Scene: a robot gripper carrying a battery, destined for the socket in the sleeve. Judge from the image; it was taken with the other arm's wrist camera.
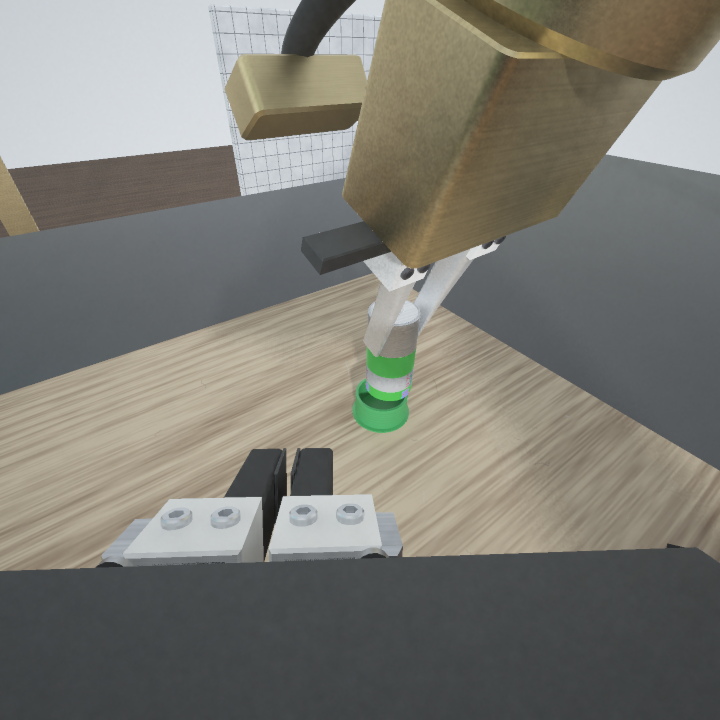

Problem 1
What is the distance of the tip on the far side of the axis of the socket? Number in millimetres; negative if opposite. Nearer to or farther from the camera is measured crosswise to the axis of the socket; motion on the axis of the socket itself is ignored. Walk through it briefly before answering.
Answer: Tip at (388, 385), socket at (381, 392)
Gap along the axis ≈ 9.5 mm
Pushed straight in, it lands at (387, 397)
Its miss has a component of 4.6 px toward the camera
Scale that way ≈ 1.18 px/mm
Offset = 4.6 / 1.18 = 3.9 mm
Final answer: -3.9
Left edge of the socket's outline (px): (358, 390)
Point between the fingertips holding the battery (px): (391, 339)
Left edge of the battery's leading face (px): (365, 383)
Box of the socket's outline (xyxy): [358, 376, 405, 409]
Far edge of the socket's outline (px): (383, 376)
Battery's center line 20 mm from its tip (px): (390, 358)
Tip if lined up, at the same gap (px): (382, 380)
